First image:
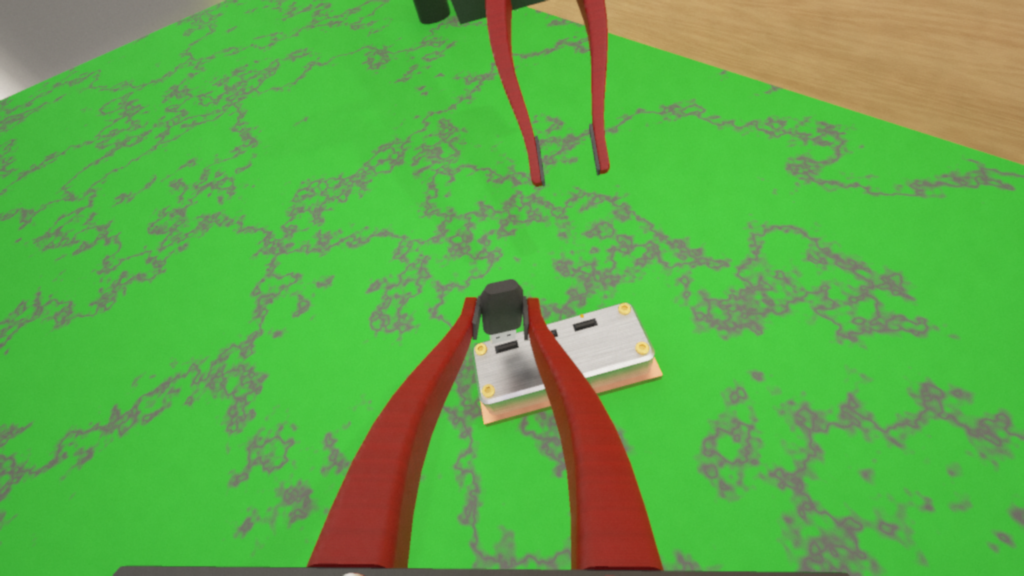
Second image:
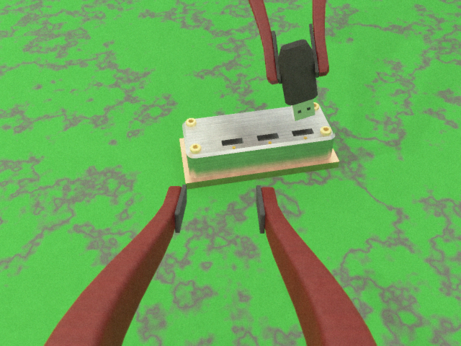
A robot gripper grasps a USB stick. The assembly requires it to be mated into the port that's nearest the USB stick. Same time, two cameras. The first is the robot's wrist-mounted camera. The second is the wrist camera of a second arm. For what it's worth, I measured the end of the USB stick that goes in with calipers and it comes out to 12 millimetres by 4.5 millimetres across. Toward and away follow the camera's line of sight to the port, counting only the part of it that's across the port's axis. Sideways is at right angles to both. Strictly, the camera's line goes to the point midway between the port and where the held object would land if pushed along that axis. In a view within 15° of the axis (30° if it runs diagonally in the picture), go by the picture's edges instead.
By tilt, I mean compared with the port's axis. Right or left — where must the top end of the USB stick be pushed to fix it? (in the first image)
It must be pushed to the left.
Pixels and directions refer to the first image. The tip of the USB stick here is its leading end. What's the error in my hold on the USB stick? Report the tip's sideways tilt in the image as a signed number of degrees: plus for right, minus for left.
-10.0°
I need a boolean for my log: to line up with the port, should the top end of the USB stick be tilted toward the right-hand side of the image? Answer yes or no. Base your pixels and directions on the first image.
no
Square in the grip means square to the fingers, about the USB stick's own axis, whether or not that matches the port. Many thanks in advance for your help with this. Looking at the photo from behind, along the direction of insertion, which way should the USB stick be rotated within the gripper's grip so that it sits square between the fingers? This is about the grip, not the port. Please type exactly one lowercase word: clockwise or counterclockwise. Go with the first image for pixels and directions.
clockwise
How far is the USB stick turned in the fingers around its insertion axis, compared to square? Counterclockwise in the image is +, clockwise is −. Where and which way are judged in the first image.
15.0°
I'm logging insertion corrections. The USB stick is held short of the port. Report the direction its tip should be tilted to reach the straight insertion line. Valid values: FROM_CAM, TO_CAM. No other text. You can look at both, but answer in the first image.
TO_CAM
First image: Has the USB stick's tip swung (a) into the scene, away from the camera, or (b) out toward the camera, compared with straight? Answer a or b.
a
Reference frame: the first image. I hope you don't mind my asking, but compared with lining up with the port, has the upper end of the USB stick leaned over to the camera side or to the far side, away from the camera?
Camera side
